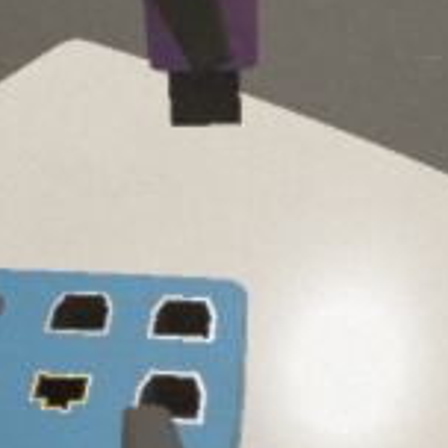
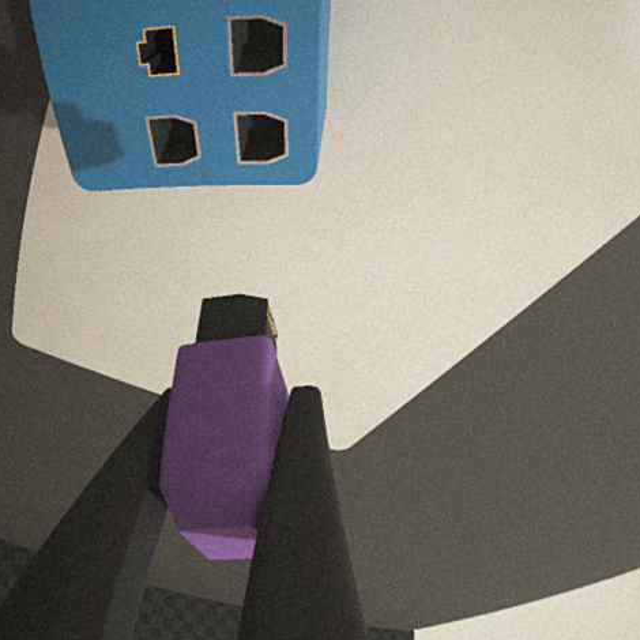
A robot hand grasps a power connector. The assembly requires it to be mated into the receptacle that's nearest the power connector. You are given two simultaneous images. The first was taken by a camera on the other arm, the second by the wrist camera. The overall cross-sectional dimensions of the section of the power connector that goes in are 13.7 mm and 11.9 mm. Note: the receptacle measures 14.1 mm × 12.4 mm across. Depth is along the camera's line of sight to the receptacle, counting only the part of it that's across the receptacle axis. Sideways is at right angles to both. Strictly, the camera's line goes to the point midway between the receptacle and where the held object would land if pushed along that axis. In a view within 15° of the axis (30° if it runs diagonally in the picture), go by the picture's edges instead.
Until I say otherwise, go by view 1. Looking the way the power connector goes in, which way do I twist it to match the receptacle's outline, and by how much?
Clockwise, 6°
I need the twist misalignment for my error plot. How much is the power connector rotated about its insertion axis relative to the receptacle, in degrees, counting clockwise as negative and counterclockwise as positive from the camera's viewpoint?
6°
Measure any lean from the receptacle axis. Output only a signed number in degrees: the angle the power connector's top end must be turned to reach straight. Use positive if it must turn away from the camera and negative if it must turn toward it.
-4
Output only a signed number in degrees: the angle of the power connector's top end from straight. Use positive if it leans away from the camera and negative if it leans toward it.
4
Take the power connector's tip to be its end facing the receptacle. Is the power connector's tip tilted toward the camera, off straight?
Yes.
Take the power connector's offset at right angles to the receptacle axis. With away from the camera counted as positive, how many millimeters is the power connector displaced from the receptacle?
3 mm
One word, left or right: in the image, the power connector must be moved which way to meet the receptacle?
left
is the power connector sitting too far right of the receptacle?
yes
